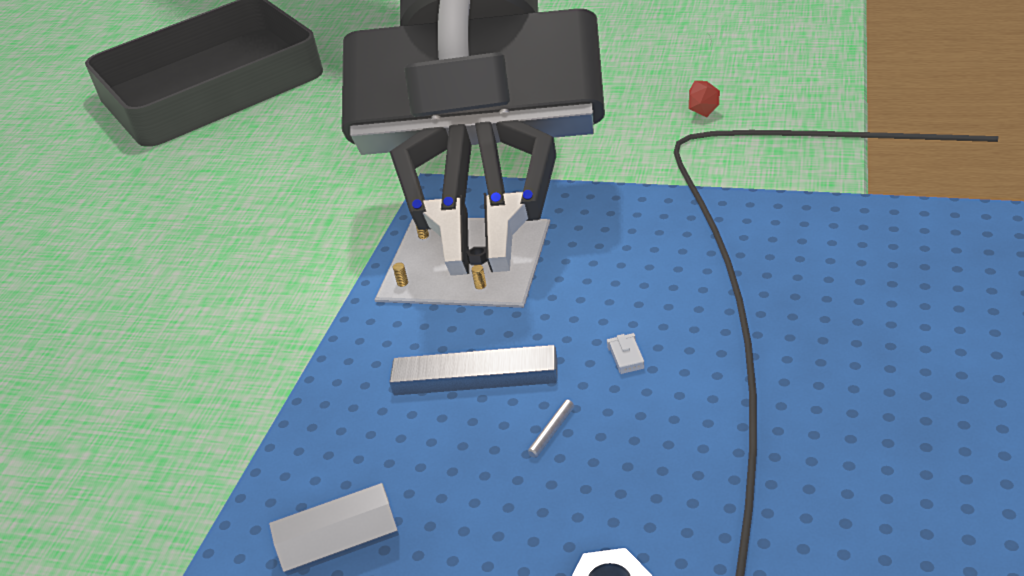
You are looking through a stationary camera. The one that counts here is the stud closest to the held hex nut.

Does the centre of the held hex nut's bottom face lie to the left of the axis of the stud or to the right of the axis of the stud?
Right
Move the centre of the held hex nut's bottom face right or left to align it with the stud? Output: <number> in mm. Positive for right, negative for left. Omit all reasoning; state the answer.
-1.5
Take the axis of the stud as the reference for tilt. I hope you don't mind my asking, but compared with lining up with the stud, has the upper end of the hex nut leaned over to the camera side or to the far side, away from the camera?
Far side
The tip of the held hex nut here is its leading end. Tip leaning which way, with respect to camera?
Toward the camera.
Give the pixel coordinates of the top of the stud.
(477, 268)
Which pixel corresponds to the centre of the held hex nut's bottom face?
(478, 260)
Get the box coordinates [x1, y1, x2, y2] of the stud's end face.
[471, 264, 483, 272]
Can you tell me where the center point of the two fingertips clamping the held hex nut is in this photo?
(477, 266)
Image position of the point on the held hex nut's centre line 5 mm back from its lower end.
(477, 251)
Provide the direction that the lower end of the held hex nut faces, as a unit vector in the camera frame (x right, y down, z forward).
[0.15, 0.86, 0.49]
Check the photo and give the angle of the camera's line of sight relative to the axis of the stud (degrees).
52°
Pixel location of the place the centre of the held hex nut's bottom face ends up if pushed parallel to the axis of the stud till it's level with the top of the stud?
(480, 268)
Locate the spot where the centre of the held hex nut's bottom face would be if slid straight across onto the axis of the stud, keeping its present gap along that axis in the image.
(475, 260)
